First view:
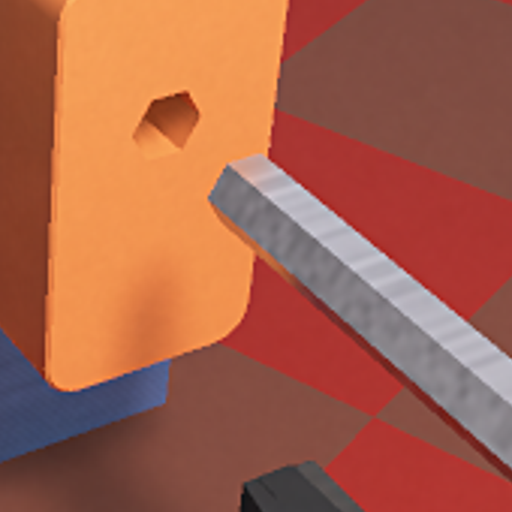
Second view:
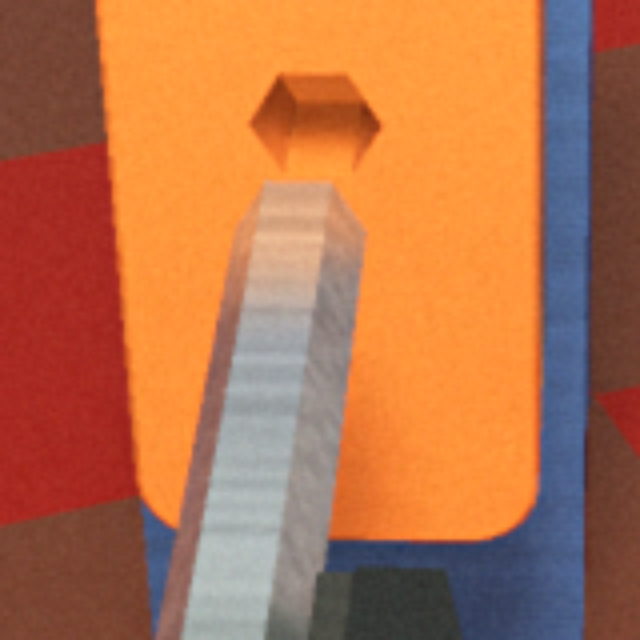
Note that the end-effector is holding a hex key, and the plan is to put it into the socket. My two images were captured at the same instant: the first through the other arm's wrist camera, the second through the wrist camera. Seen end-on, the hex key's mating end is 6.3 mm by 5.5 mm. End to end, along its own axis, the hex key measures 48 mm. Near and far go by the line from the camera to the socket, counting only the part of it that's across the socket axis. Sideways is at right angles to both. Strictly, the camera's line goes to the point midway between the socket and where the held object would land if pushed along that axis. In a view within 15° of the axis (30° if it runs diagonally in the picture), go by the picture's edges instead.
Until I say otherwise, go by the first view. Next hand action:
It's lined up and straight, so slide it straight in.
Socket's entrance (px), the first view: (166, 126)
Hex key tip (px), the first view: (237, 185)
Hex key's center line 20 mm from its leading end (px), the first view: (401, 326)
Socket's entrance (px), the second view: (315, 125)
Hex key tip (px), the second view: (301, 227)
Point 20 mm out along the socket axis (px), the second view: (278, 343)
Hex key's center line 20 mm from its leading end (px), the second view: (262, 469)
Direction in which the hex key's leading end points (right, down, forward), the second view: [0.00, -0.56, 0.83]
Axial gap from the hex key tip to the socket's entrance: 10.0 mm
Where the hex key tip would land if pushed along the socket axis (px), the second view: (318, 124)
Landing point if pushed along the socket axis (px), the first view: (168, 125)
